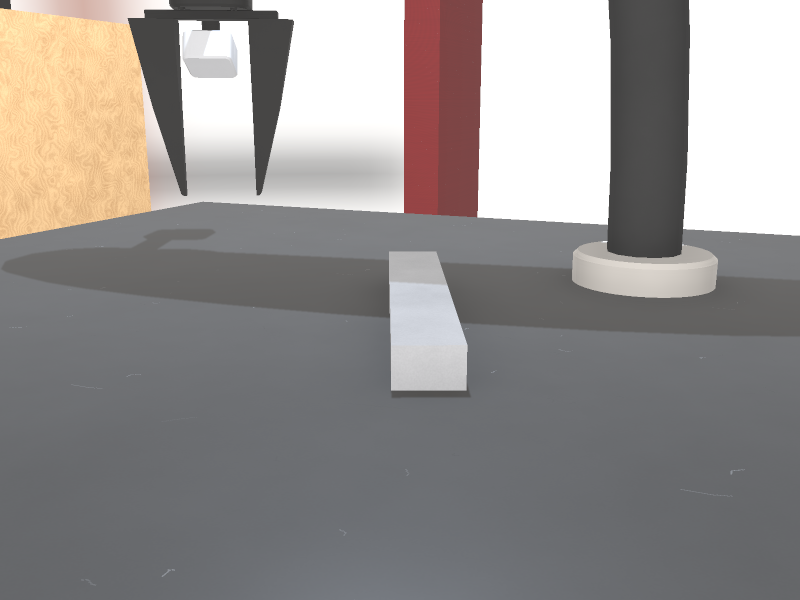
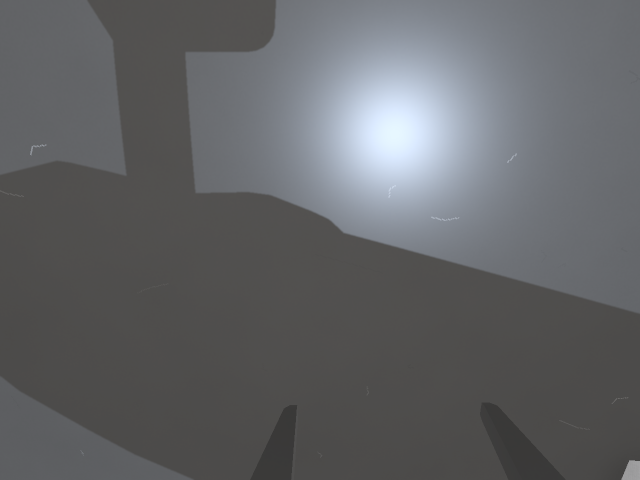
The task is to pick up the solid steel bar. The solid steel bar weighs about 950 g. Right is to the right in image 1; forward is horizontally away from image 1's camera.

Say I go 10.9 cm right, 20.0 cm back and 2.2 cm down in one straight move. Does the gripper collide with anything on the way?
No
